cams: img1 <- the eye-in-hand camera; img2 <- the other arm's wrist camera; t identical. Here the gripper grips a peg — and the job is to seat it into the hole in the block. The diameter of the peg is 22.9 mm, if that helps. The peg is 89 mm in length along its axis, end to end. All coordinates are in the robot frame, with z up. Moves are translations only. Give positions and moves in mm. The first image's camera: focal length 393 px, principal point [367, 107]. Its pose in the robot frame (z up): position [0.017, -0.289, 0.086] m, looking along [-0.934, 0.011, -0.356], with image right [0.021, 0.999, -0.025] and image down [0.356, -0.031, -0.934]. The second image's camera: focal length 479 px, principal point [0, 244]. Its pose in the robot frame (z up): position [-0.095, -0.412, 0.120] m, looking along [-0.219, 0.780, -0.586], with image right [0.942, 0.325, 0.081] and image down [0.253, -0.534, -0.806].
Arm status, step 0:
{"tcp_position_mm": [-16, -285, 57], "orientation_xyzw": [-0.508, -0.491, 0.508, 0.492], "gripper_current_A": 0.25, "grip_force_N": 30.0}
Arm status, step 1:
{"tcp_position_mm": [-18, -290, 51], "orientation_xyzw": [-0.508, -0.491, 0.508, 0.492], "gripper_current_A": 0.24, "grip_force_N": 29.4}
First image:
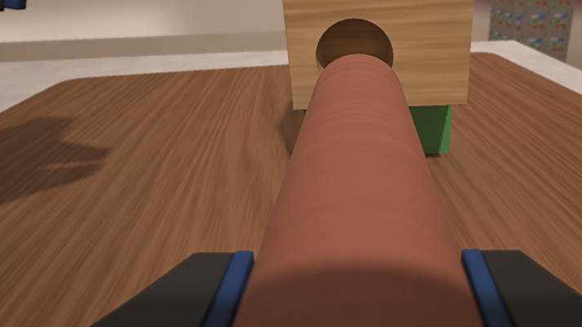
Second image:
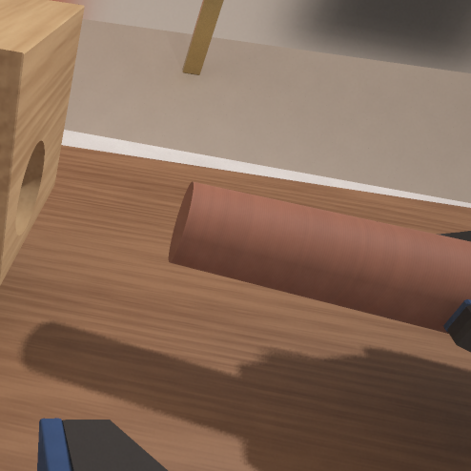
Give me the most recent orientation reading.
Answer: [-0.508, -0.491, 0.508, 0.492]

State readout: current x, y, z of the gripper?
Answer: [-18, -290, 51]

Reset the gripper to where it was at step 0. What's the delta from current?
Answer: [2, 5, 6]
